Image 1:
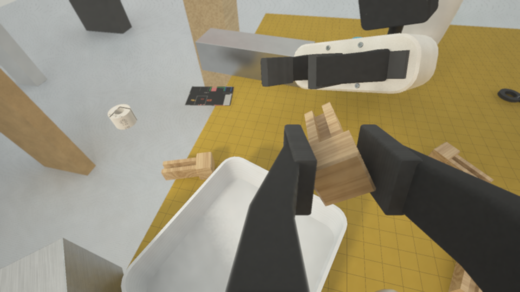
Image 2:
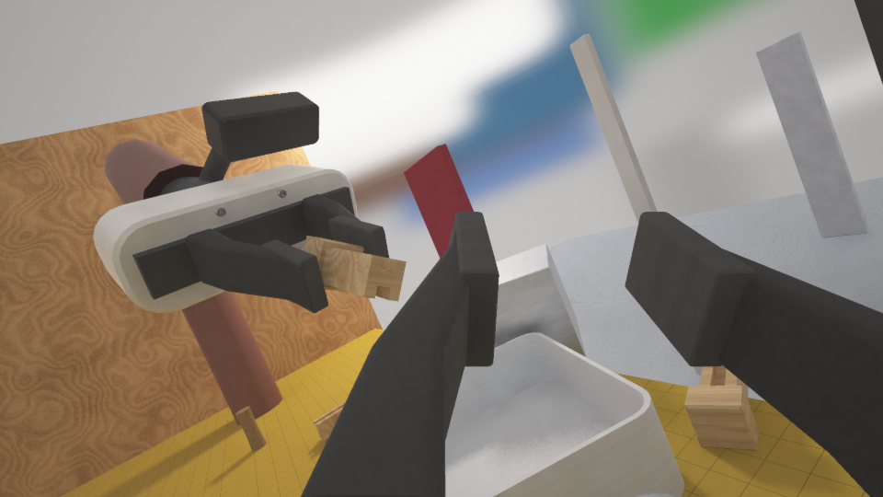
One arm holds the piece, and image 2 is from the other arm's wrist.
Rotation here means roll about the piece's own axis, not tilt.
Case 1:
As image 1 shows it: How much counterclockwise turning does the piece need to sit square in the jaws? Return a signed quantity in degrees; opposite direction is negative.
-31.5
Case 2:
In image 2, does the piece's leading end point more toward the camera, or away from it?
toward
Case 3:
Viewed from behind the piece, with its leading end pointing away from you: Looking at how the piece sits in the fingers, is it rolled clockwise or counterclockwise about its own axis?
counterclockwise
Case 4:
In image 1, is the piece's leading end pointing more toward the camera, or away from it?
away
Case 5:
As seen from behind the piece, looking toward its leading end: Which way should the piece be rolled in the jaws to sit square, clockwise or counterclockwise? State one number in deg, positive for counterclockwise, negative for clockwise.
-31.5
